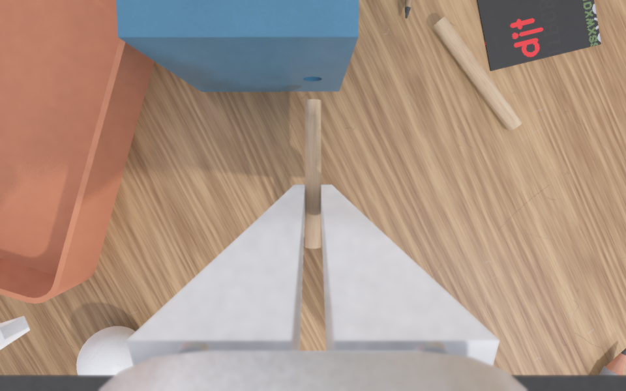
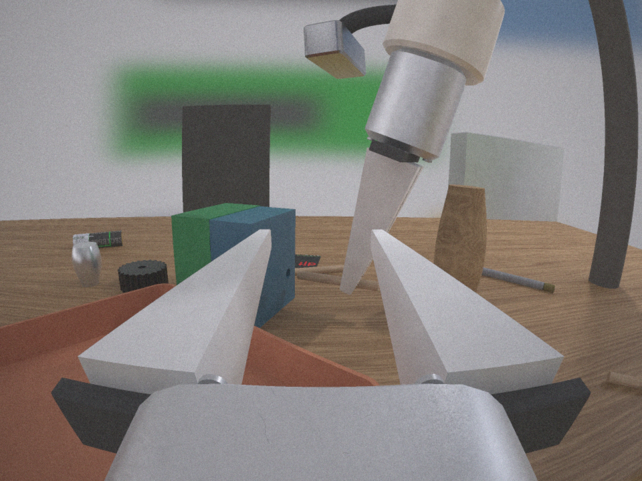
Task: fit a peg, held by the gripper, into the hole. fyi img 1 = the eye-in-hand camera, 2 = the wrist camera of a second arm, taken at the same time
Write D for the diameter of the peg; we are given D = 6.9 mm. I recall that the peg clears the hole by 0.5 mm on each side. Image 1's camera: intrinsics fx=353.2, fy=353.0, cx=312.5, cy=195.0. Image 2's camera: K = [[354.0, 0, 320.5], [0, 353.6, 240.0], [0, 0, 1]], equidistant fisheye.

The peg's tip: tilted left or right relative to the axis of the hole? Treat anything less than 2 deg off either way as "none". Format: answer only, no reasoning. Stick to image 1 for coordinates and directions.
none
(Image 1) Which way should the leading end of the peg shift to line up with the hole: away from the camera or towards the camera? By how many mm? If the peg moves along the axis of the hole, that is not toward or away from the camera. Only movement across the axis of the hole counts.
Away, 0.1 mm
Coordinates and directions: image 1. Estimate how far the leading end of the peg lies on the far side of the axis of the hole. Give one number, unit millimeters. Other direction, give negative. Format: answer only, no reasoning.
-0.1
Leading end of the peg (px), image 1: (312, 100)
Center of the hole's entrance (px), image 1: (312, 79)
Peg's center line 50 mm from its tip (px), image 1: (312, 219)
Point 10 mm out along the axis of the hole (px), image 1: (312, 103)
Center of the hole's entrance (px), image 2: (288, 273)
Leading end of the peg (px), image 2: (298, 274)
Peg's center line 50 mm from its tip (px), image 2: (362, 284)
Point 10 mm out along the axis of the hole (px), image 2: (300, 275)
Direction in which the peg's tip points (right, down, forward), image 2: [-0.94, -0.11, 0.32]
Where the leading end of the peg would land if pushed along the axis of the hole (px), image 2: (288, 273)
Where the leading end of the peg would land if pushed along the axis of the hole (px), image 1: (312, 79)
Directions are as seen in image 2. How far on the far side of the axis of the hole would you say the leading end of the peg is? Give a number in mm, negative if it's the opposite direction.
0.1
